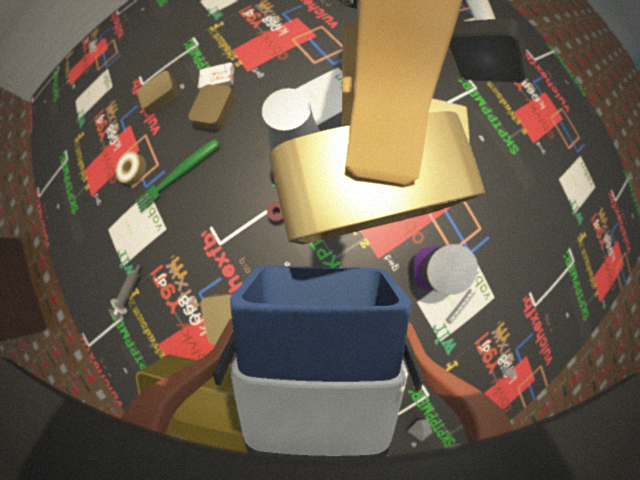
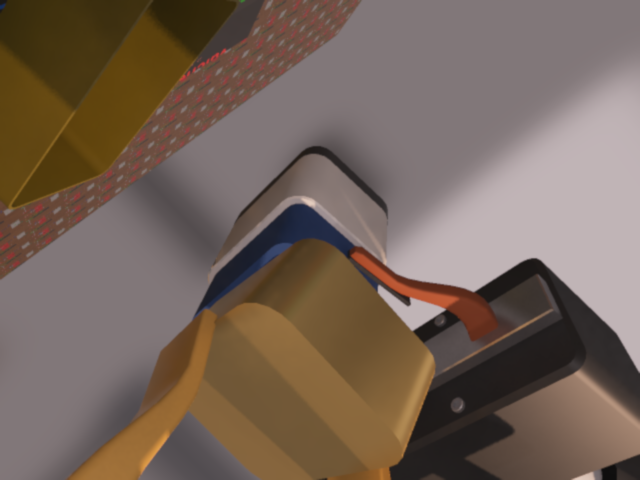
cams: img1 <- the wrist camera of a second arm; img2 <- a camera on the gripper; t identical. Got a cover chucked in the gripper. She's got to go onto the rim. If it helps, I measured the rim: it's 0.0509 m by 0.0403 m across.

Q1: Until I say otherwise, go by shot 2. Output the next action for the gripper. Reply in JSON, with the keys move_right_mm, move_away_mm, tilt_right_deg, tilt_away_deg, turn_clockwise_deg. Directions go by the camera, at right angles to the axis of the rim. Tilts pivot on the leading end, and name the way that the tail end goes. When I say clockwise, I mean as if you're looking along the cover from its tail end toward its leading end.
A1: {"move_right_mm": -9.6, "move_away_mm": 16.4, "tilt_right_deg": 18, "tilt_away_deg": -7, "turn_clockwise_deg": 0}
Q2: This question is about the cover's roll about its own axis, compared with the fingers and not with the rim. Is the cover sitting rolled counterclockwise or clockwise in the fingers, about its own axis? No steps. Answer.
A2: counterclockwise
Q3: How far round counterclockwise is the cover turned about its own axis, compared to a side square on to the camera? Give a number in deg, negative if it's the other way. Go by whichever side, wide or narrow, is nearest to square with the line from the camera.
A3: -19
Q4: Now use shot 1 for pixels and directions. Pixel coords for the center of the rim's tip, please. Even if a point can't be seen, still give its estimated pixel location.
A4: [321, 283]
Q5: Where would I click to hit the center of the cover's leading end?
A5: [383, 222]
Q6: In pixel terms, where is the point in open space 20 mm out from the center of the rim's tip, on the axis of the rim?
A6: [322, 221]
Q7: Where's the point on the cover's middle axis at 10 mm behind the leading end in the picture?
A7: [374, 191]
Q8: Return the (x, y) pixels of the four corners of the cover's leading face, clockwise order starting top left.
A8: [283, 241], [496, 190], [436, 212], [303, 245]
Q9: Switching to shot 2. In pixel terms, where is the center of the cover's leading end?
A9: [311, 338]
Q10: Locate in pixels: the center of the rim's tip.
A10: [280, 322]
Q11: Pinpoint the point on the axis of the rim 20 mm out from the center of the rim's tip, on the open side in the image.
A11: [267, 370]
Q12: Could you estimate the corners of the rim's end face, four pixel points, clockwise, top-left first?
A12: [184, 325], [285, 235], [385, 319], [277, 392]
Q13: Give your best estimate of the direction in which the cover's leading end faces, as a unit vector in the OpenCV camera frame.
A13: [0.45, -0.52, 0.73]
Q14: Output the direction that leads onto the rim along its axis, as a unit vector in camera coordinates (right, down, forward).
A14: [0.13, -0.53, 0.84]
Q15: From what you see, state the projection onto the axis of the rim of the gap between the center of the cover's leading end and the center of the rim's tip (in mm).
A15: 20 mm
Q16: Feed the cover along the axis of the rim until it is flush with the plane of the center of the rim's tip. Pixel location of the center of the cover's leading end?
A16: [321, 290]
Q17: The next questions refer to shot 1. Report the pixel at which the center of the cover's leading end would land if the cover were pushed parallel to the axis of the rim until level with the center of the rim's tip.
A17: [379, 284]
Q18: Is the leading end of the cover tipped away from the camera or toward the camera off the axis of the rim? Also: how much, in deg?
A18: toward, 11 deg
